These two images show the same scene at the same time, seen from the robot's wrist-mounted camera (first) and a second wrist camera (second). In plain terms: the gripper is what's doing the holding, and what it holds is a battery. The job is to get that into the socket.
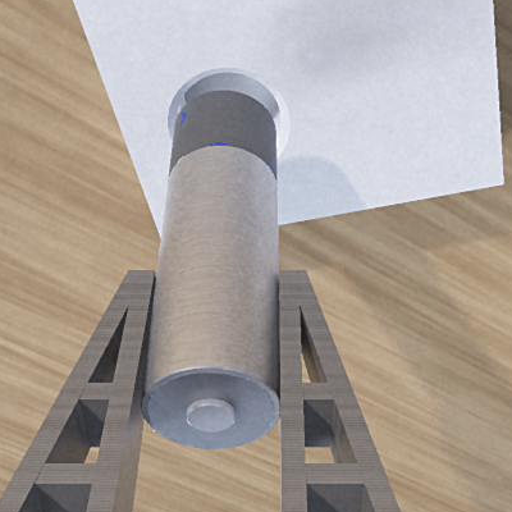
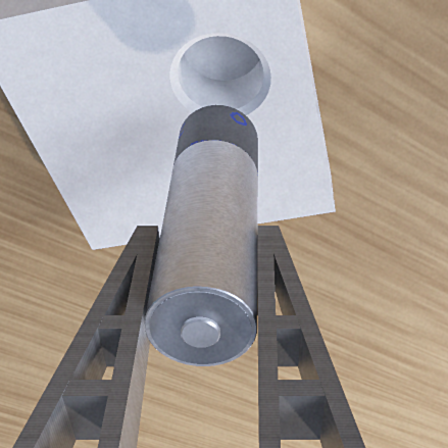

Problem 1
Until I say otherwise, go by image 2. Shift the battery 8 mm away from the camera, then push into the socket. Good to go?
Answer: No. That move goes the wrong way. Swing the battery's back end 7.4 degrees away from the camera, pivoting on its tip. Shift the battery 8 mm toward the camera. Then slide it straight in.
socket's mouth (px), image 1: [229, 125]
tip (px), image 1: [225, 132]
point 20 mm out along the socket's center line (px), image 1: [225, 171]
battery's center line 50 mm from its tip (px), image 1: [216, 313]
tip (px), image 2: [218, 140]
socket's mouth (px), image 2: [220, 79]
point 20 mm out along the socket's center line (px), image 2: [218, 122]
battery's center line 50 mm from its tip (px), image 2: [207, 260]
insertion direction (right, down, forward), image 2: [0.00, -0.72, 0.70]
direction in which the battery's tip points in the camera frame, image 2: [0.01, -0.62, 0.78]
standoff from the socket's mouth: 17 mm
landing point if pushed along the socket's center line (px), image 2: [220, 102]
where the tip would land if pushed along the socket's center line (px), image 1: [228, 94]

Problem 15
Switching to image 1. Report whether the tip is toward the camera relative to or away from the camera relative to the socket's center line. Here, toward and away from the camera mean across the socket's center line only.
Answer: toward

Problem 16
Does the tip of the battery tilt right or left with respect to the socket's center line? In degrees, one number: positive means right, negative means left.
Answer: -1.3
